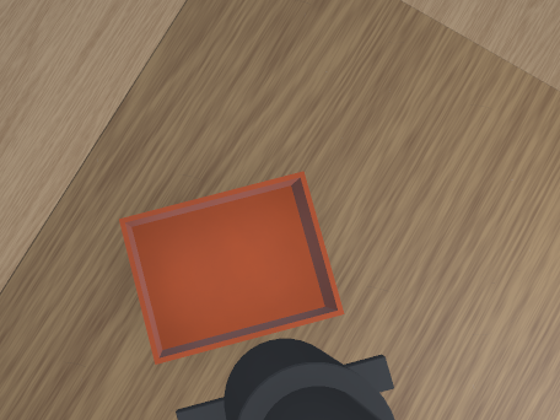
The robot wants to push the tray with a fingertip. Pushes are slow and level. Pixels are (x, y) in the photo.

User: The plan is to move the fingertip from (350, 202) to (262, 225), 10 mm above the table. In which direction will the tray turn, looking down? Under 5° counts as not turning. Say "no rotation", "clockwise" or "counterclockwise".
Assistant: counterclockwise
